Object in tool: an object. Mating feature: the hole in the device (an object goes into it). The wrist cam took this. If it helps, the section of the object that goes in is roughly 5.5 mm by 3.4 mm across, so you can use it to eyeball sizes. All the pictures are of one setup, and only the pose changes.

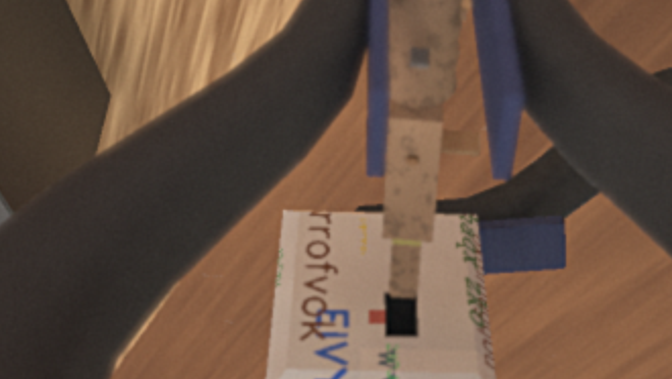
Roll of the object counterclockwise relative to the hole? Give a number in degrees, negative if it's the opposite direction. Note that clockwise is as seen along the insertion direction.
-4
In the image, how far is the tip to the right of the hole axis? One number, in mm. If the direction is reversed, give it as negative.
0
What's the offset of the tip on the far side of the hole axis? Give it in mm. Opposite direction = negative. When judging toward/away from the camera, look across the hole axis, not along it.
0

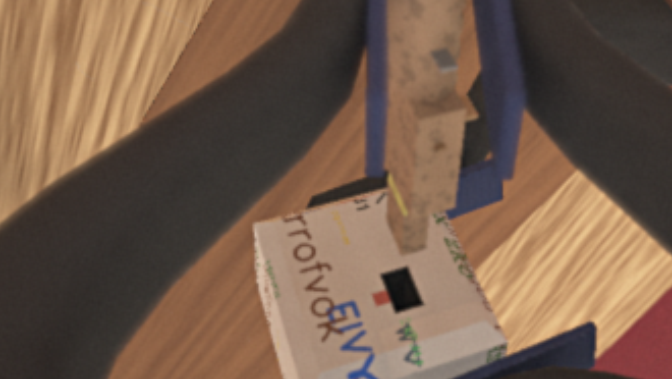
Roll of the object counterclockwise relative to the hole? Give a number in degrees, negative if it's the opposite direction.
0
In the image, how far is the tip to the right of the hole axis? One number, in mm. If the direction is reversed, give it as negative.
0
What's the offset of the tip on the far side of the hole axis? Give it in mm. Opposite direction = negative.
0
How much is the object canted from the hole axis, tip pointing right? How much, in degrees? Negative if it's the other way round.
0

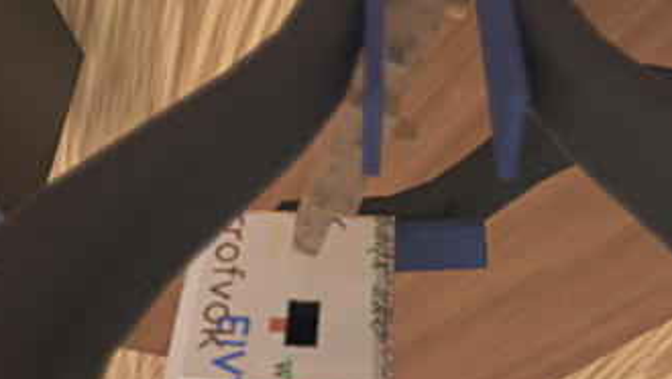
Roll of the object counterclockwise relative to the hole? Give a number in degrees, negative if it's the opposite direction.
-2
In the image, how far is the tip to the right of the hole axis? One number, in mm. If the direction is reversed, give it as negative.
0
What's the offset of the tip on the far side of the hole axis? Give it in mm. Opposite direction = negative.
7
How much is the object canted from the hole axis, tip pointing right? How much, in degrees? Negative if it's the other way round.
-16

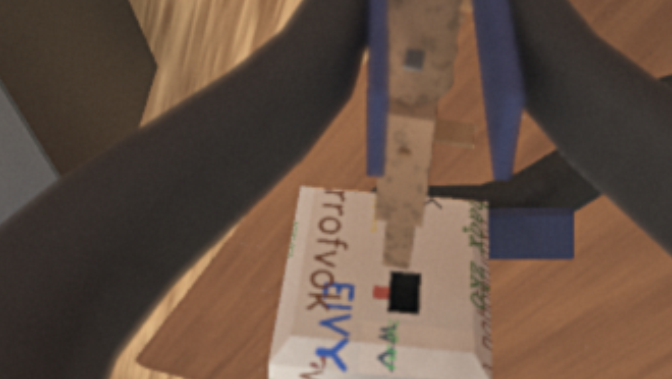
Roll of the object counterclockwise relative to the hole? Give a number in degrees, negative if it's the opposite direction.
-4
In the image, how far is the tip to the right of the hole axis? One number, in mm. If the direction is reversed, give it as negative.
-1
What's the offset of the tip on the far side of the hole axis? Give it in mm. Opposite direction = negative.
0
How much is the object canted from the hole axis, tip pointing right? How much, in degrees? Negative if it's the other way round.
-1

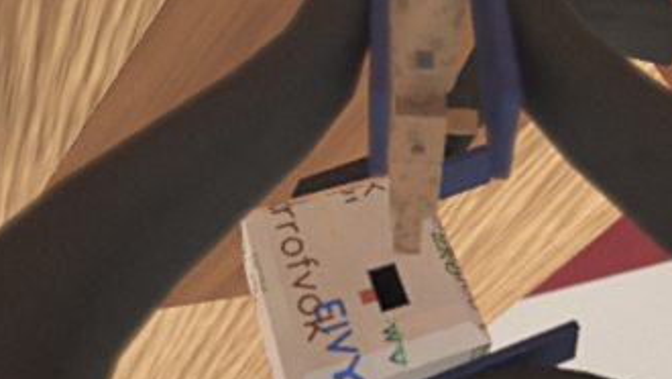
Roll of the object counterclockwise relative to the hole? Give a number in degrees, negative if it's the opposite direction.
-19
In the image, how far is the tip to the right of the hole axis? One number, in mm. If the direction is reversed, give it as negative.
1
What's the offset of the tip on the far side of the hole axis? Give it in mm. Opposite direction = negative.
1
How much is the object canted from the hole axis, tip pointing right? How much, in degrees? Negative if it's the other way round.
2

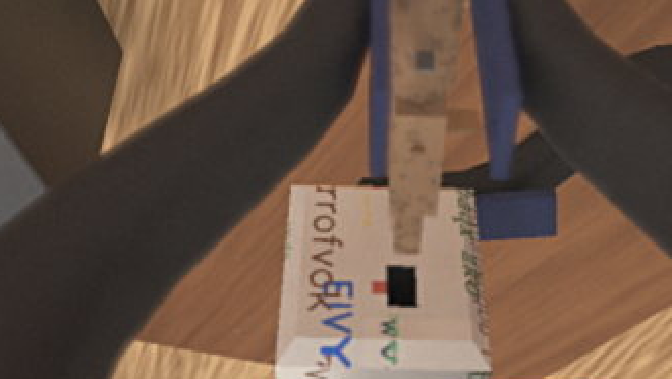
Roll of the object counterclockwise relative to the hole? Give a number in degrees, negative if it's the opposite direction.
0
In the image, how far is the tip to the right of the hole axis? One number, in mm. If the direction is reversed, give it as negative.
0
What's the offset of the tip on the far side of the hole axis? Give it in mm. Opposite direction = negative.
0
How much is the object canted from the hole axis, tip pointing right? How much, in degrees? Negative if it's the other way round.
0
